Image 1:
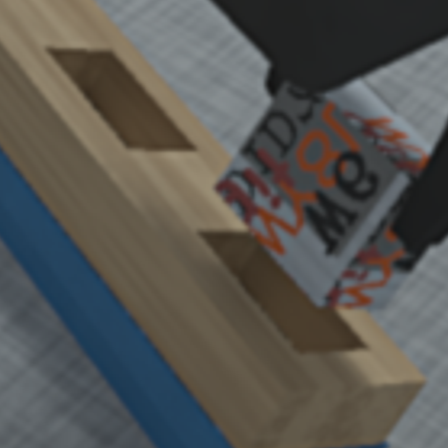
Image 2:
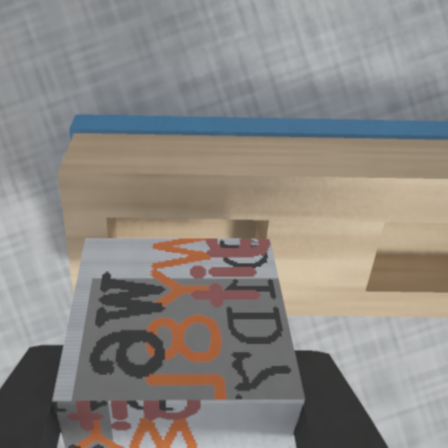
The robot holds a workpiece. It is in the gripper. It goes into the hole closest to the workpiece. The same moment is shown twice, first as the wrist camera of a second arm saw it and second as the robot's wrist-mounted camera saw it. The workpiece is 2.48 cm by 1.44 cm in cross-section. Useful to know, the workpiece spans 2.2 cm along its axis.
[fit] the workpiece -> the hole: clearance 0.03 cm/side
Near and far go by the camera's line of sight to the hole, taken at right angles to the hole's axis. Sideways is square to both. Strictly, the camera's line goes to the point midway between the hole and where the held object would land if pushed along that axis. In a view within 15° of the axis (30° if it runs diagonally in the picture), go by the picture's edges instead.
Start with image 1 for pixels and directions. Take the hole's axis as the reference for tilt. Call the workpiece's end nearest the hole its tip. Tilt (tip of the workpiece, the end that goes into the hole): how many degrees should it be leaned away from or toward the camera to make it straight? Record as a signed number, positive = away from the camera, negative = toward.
5.7°
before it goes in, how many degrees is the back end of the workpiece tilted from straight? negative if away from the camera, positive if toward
-5.7°
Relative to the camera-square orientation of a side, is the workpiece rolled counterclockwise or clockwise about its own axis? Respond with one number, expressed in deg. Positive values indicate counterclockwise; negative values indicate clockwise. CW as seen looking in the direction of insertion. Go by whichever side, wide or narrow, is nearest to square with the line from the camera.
-32.4
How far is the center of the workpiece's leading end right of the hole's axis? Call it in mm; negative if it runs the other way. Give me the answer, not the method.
-1.4
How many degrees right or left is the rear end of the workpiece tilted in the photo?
2.4° right.
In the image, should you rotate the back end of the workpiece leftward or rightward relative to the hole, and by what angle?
Leftward, 2.4°
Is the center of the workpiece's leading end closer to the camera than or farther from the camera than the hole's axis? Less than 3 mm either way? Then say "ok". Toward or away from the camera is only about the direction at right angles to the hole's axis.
closer
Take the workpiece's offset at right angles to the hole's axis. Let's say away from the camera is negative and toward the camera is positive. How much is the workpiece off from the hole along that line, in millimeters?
+4.7 mm
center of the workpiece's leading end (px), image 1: (295, 249)
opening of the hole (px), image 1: (282, 289)
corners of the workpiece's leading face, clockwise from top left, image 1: (211, 189), (276, 197), (382, 312), (317, 307)
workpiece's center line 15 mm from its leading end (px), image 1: (355, 167)
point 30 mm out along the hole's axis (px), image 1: (387, 128)
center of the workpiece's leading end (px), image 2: (177, 272)
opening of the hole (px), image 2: (186, 255)
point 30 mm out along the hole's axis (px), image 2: (187, 438)
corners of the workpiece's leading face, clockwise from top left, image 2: (85, 236), (269, 237), (258, 304), (94, 304)
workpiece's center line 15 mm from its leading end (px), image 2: (178, 371)
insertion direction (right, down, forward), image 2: [0.00, -0.50, 0.86]
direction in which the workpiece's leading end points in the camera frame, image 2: [-0.02, -0.59, 0.81]
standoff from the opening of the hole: 9.0 mm
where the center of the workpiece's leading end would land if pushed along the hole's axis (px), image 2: (178, 232)
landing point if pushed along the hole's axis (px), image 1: (265, 297)
